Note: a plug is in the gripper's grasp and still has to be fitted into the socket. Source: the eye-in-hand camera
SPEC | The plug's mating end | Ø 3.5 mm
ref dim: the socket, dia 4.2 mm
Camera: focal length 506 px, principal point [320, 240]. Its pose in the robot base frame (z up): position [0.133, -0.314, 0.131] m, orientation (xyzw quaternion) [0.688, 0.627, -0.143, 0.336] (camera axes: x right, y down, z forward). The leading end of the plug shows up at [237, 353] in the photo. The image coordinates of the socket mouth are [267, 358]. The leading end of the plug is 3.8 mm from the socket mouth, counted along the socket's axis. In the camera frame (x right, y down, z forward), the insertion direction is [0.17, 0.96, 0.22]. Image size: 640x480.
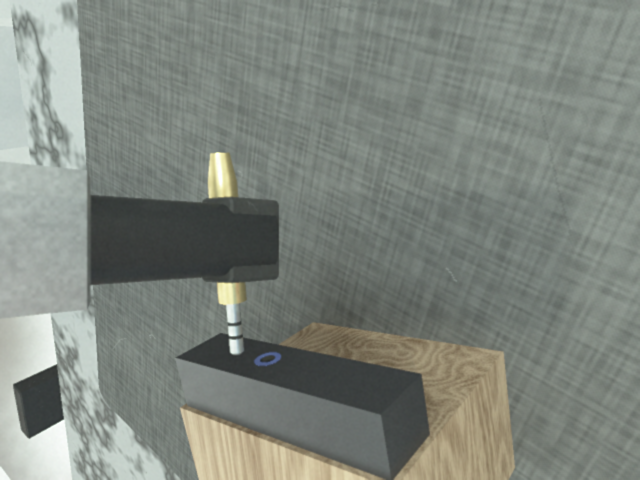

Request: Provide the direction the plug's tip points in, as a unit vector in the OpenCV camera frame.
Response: [0.06, 0.99, 0.15]
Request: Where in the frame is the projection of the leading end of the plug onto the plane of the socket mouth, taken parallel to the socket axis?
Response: [240, 366]
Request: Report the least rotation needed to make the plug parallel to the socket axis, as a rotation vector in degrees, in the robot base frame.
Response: [0, 8, 2]
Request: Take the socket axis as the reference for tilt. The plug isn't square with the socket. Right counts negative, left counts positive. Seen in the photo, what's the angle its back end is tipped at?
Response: -7°
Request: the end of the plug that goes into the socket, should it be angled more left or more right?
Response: right
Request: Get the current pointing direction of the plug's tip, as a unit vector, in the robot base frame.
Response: [0.99, -0.04, 0.13]
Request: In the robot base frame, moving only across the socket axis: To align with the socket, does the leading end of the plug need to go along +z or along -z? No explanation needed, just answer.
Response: -z
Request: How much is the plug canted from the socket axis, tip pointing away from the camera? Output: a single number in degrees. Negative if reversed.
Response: -3
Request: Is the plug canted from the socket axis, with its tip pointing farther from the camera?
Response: No
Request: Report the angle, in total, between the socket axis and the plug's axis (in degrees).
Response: 8
